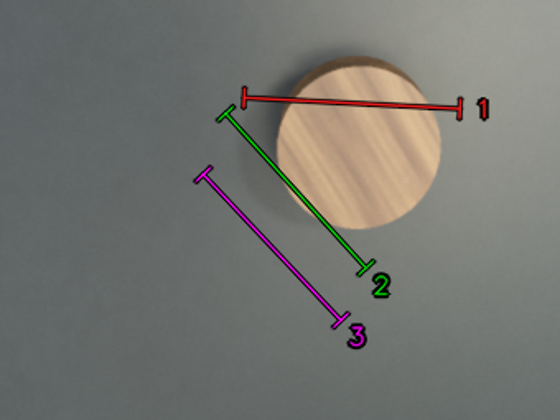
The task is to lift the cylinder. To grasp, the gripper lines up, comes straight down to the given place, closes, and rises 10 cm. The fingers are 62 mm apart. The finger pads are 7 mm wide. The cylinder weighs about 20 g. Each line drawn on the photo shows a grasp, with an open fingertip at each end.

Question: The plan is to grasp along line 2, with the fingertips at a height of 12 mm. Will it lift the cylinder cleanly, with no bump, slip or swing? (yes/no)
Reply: no
